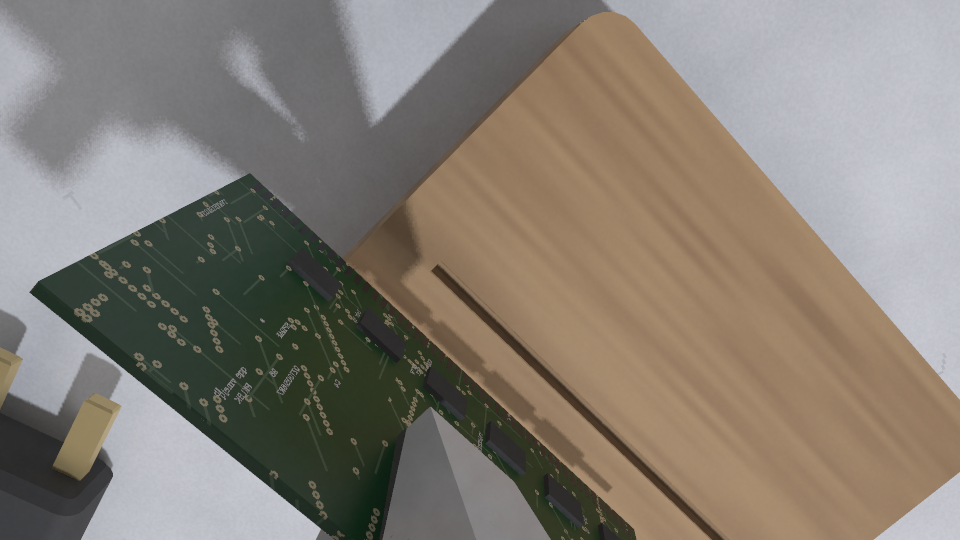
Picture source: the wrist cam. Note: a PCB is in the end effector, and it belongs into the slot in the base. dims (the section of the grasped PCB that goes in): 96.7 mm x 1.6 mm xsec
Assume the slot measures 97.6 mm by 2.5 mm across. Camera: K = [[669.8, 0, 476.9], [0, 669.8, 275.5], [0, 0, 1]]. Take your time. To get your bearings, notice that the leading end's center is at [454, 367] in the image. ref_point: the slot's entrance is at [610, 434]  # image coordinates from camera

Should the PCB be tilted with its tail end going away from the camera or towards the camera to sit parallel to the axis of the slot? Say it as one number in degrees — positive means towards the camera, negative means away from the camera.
4
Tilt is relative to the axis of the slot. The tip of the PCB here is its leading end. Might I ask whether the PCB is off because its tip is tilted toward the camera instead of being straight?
Yes
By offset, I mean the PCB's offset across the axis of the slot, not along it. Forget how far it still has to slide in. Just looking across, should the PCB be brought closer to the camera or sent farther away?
farther away
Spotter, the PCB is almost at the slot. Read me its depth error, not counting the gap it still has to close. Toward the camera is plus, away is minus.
+25.5 mm
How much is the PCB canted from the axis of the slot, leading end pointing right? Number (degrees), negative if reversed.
7
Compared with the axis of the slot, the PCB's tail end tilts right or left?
left
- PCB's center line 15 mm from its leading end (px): [446, 411]
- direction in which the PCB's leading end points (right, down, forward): [0.06, -0.34, 0.94]
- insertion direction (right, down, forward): [-0.03, -0.25, 0.97]
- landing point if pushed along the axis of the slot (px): [454, 351]
